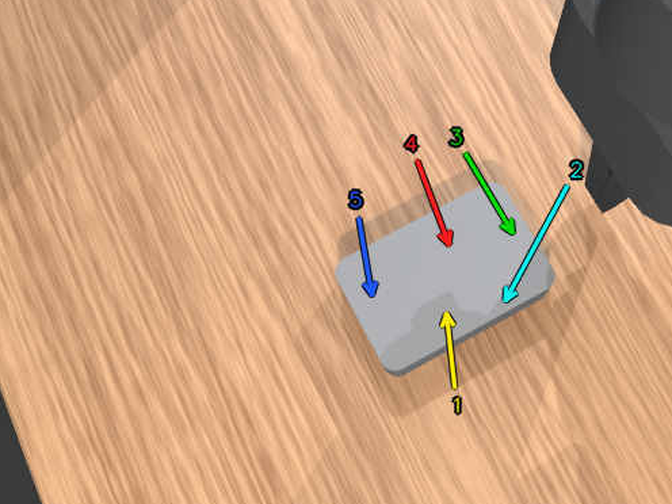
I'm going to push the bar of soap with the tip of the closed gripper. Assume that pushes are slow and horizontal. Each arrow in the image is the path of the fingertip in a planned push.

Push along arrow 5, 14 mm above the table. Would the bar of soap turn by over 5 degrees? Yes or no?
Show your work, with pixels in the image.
The push goes from [358, 218] to [371, 294].
In the image, it goes mostly down.
The center of mass is at [444, 279].
The push's line passes left of the center of mass.
Pushing down, left of the center of mass, turns it counterclockwise.
Answer: Yes
